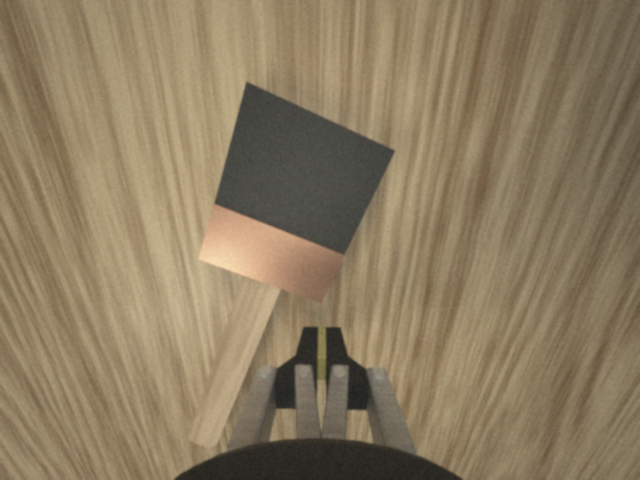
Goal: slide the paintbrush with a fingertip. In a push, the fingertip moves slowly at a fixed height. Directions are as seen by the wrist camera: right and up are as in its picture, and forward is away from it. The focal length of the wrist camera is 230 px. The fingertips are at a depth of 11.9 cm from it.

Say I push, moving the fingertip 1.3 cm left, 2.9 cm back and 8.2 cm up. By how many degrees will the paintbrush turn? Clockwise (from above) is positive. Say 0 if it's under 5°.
-27

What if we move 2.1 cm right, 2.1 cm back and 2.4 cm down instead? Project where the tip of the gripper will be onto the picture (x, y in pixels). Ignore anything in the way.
(370, 414)

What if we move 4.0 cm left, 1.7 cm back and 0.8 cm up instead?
(232, 335)
